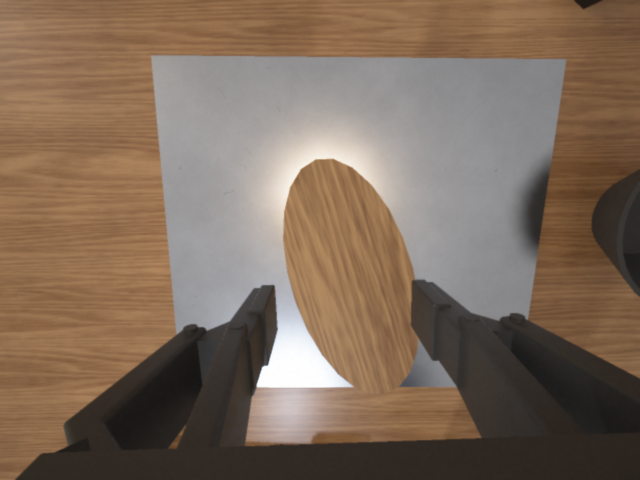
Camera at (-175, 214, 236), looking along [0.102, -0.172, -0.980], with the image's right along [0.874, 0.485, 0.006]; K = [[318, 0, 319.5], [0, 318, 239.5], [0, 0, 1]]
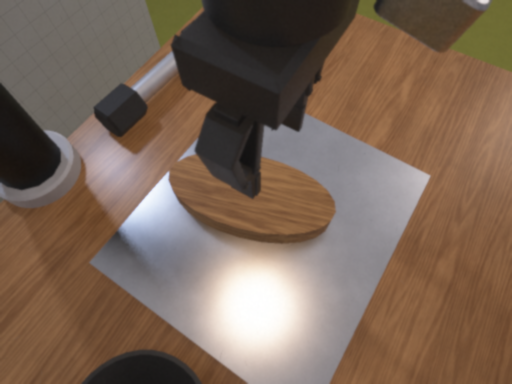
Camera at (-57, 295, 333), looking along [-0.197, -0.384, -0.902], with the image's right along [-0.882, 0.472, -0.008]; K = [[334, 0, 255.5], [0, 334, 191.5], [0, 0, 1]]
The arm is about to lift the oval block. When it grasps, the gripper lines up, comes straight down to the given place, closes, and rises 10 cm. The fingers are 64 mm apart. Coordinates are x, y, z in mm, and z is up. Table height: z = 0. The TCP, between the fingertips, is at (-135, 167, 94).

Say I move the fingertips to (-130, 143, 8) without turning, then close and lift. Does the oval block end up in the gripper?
No.

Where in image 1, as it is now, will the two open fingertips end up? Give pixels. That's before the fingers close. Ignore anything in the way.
(282, 290) and (366, 287)
